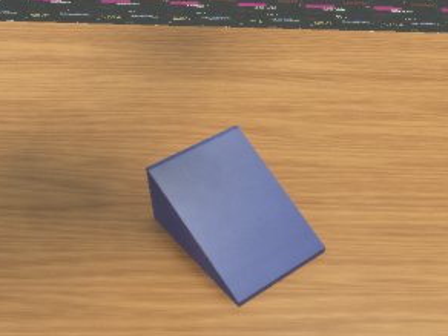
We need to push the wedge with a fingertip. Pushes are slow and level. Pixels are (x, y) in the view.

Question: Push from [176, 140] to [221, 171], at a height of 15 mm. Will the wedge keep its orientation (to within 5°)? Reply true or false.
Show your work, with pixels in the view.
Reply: In the view, it goes mostly right.
The center of mass is at [225, 207]. Projected to the push's height, it's at [225, 197].
The push's line passes above the center of mass.
Pushing right, above the center of mass, turns it clockwise.
Answer: false
